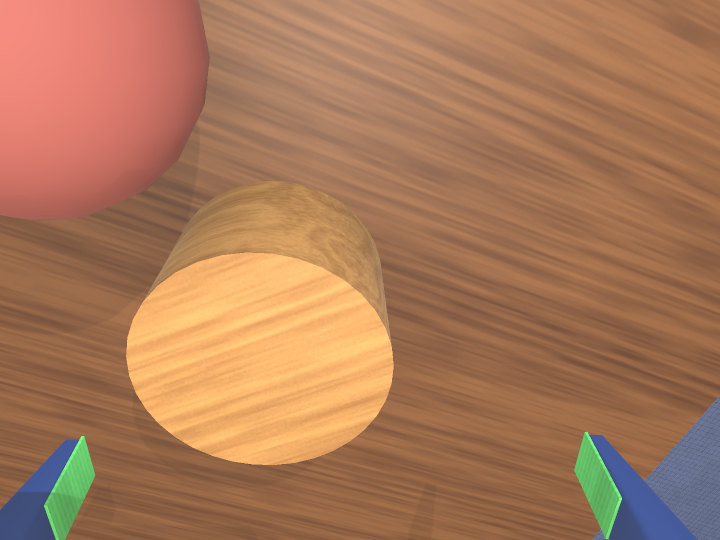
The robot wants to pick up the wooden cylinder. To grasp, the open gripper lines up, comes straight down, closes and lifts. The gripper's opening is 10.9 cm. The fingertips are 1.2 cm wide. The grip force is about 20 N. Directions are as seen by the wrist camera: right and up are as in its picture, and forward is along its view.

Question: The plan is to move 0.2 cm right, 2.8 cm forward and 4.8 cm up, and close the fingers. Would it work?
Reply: No.
